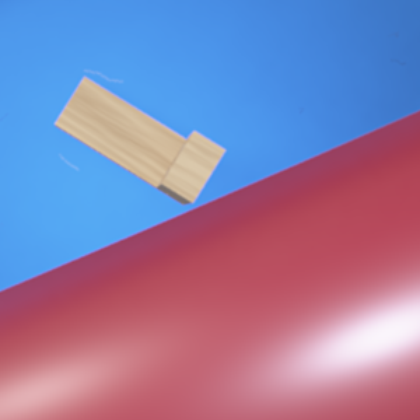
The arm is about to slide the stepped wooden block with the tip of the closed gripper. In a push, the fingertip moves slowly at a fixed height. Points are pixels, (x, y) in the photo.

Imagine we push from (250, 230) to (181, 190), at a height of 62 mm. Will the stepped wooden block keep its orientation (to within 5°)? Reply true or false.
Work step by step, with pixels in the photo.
In the photo, it goes mostly left.
The center of mass is at (157, 153). Projected to the push's height, it's at (161, 148).
The push's line passes below the center of mass.
Pushing left, below the center of mass, turns it clockwise.
Answer: false
